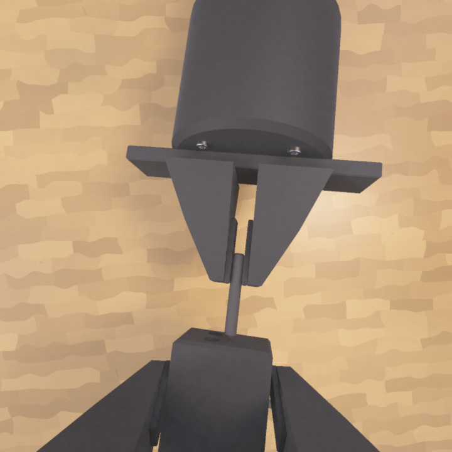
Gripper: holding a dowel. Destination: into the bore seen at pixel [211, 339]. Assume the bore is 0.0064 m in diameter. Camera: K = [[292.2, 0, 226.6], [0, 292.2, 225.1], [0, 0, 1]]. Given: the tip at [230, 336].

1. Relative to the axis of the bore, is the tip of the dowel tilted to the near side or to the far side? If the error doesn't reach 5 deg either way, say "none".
none
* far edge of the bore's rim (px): [212, 337]
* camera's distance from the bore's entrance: 12.1 cm
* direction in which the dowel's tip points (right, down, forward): [-0.12, 0.98, -0.14]
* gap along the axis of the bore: 2 mm
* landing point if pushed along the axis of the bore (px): [229, 341]
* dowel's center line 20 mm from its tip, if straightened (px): [235, 283]
